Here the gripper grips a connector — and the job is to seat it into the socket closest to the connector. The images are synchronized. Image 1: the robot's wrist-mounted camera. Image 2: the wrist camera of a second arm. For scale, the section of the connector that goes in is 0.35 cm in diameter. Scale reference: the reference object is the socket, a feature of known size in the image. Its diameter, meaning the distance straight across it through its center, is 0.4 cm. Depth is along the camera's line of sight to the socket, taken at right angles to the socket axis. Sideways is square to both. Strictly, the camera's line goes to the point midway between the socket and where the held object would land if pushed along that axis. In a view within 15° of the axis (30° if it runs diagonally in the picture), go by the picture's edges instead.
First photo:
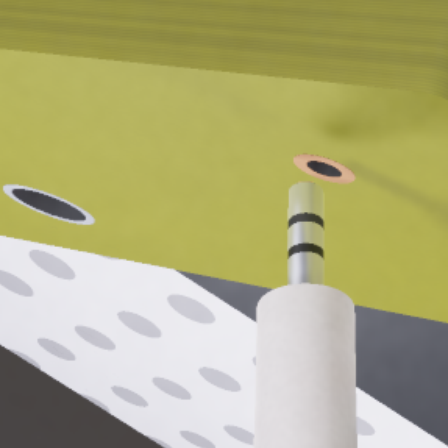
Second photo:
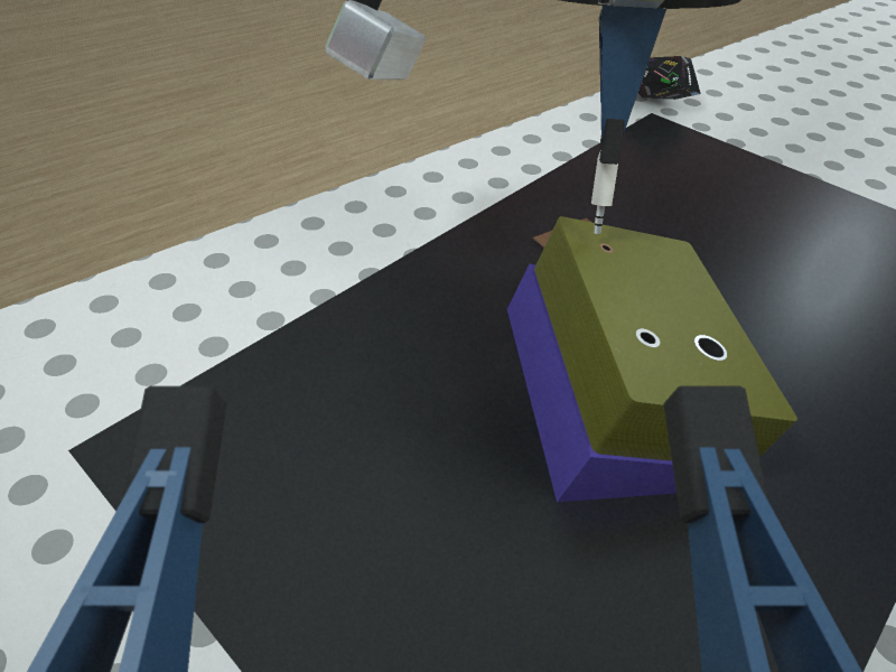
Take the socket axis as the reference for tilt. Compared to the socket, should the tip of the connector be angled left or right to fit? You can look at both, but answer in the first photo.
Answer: Right.

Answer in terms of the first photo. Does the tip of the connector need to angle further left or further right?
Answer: Further right

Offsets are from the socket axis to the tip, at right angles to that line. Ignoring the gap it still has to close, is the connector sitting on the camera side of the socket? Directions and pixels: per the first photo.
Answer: Yes

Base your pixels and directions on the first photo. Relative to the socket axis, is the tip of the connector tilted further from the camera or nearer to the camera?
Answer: further

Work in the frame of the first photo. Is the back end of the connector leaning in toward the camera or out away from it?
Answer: toward

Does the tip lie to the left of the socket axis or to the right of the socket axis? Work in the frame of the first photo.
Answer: left
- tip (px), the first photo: (306, 188)
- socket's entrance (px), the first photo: (324, 168)
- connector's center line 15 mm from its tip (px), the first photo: (305, 318)
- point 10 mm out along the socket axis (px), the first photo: (296, 255)
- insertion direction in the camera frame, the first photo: [0.29, -0.95, 0.13]
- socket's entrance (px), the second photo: (606, 248)
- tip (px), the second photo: (596, 234)
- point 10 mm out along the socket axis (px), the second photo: (616, 230)
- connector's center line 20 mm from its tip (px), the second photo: (603, 190)
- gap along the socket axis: 5 mm
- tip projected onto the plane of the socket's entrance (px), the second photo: (592, 242)
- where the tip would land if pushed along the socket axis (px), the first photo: (320, 143)
